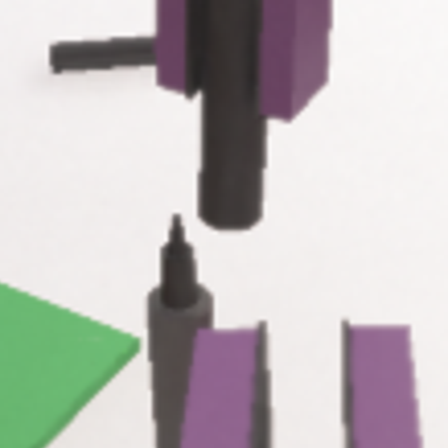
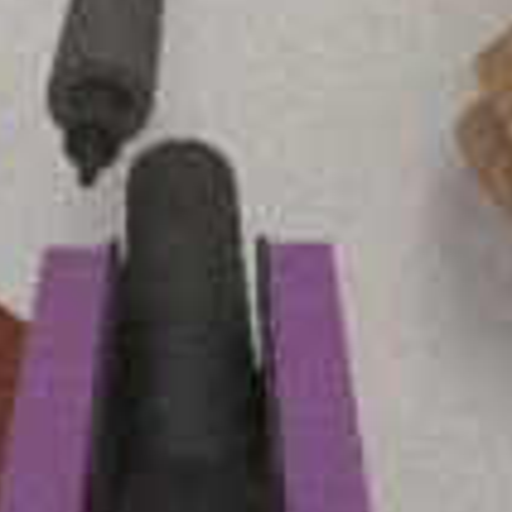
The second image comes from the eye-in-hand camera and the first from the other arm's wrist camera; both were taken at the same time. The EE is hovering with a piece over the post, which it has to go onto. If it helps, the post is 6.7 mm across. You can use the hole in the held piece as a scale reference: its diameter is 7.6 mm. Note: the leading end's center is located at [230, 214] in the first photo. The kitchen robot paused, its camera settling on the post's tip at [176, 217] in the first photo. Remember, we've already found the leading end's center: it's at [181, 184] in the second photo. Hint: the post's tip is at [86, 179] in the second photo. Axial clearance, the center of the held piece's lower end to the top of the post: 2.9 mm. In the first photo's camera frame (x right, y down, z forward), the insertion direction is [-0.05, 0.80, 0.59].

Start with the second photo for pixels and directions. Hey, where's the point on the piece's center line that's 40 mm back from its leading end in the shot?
[192, 464]

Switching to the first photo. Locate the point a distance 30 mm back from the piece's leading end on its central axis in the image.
[237, 50]

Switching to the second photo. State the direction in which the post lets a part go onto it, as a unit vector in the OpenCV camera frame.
[-0.01, -0.49, 0.87]

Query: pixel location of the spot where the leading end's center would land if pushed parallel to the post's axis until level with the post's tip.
[182, 169]

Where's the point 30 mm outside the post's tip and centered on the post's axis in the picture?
[54, 365]

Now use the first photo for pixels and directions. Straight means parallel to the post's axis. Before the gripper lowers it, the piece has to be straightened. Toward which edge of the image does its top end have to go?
Left

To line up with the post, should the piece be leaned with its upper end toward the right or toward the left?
Its upper end should be leaned toward the left.

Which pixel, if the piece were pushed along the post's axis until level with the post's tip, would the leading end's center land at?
[230, 229]

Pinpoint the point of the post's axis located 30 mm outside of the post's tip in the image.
[171, 54]

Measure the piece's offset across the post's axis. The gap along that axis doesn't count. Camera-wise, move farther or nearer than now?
Farther

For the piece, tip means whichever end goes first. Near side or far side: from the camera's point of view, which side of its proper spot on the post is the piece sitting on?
Near side

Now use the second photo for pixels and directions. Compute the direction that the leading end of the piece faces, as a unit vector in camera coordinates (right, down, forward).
[-0.06, -0.49, 0.87]

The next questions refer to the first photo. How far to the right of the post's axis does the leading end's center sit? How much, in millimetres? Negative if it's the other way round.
8.7

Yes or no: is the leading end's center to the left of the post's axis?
no

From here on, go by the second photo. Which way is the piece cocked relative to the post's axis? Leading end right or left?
left
